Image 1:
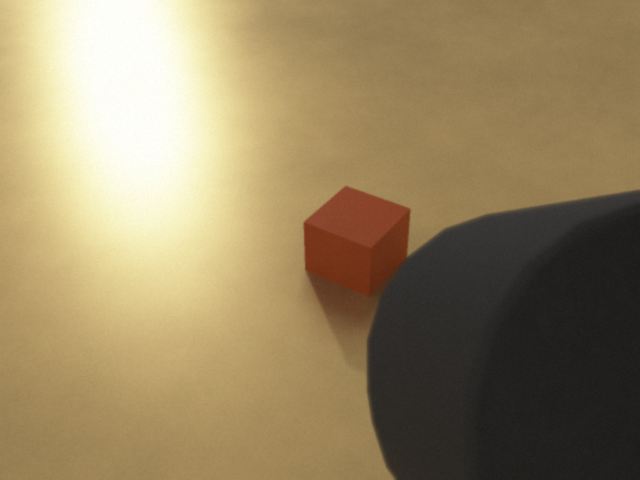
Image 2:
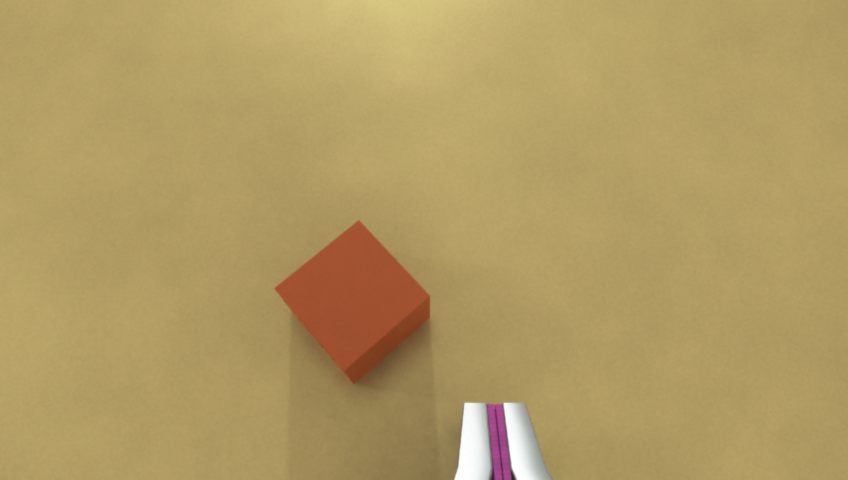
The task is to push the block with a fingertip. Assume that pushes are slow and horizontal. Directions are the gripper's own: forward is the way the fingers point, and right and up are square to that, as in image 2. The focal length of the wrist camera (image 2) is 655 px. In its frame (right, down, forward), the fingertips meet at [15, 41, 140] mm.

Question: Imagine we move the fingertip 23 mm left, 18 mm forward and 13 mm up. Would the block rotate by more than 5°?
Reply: No
